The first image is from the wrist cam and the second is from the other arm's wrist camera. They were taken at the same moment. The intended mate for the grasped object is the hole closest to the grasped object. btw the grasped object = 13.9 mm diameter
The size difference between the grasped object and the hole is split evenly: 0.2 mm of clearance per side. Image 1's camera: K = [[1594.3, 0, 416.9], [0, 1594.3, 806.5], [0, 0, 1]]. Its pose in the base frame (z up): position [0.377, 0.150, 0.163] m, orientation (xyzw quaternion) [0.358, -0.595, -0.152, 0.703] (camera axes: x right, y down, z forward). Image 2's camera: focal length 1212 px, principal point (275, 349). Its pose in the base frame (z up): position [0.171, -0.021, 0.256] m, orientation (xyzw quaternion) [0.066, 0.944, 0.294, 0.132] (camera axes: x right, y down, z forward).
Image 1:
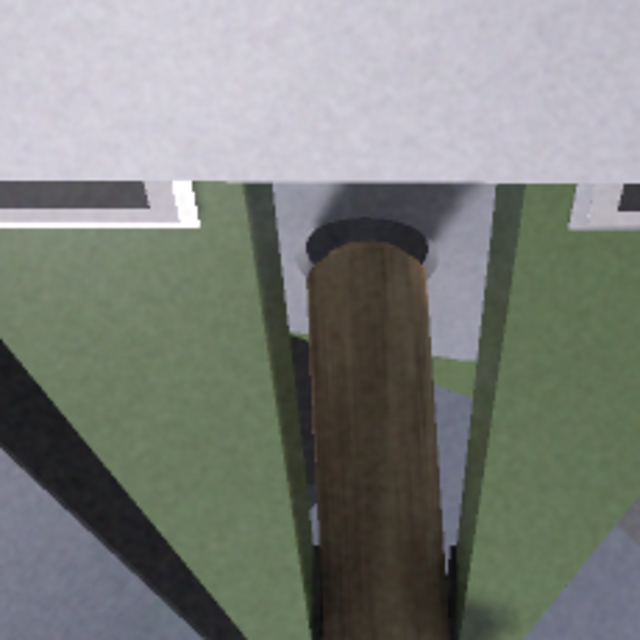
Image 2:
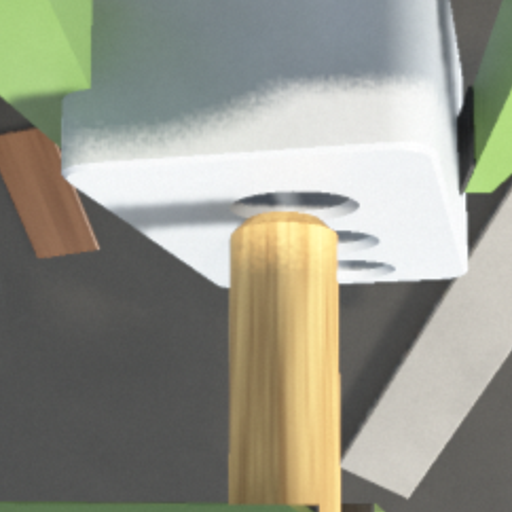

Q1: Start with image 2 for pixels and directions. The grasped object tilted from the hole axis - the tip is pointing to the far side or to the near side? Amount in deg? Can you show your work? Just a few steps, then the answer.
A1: If it were straight, the grasped object would be seen about 77° from end-on
It's seen about 74° from end-on
Its rear end leans 77 - 74 = 3° to the near side, so its tip points to the far side
Answer: 3 degrees to the far side

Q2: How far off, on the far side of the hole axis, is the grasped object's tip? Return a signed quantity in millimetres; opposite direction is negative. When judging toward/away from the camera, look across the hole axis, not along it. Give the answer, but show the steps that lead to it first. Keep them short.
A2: Image 2: tip at (283, 222), hole at (294, 207)
Image 1: tip at (365, 264), hole at (367, 259)
Let g be the gap along the axis, d the offset away from image 2's camera, and s the offset to the right in image 2
s ≈ -1.4 mm
In image 2 it looks 1.9 mm out along the axis: 0.97 g + 0.24 d = 1.9
In image 1 it looks -0.2 mm across the axis (right is positive): -0.88 d - 0.48 s = -0.2
Solving: g = 1.7 mm, d = 1.0 mm
Answer: 1.0

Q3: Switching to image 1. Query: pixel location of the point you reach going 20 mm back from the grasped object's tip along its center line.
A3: (374, 424)

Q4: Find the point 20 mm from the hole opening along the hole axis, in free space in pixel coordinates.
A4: (367, 416)

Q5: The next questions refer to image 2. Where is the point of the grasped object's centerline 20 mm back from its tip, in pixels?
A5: (284, 374)

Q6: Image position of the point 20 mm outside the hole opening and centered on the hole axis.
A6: (296, 360)

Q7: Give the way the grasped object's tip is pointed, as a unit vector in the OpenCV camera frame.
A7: [0.00, -0.98, 0.18]

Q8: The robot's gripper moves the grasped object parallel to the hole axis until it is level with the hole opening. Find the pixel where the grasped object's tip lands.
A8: (283, 209)

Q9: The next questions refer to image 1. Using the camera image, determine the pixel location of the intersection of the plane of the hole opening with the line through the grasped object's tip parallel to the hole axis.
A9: (365, 250)
